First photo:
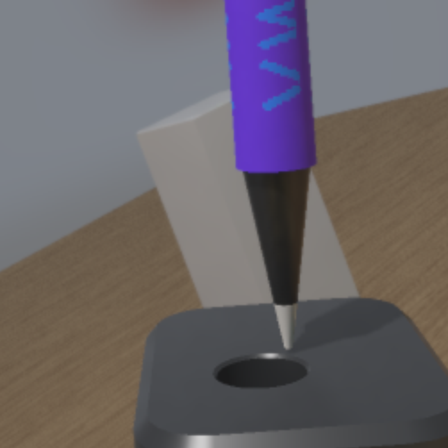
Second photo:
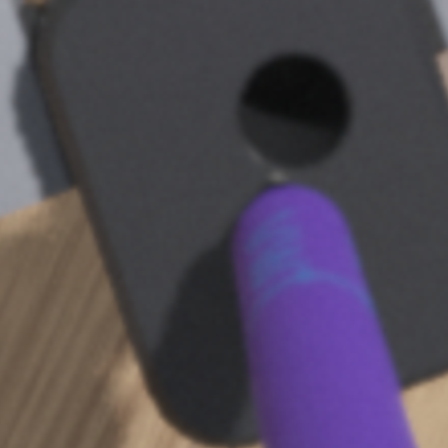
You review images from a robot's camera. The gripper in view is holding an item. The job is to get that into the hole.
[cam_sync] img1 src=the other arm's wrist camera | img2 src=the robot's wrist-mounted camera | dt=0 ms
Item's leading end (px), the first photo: [288, 347]
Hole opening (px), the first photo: [261, 370]
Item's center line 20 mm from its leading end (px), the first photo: [275, 149]
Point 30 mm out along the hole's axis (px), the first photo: [240, 59]
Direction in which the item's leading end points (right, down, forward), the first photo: [0.07, 1.00, 0.04]
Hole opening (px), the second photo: [294, 112]
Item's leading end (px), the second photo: [275, 179]
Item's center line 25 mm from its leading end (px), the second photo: [298, 275]
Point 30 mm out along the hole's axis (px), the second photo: [325, 216]
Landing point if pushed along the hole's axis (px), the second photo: [275, 177]
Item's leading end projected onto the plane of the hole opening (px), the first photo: [289, 353]
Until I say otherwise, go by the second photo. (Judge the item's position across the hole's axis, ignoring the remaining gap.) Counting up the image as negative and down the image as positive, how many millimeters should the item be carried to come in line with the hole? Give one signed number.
-4.9 mm
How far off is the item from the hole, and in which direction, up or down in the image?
4.9 mm down
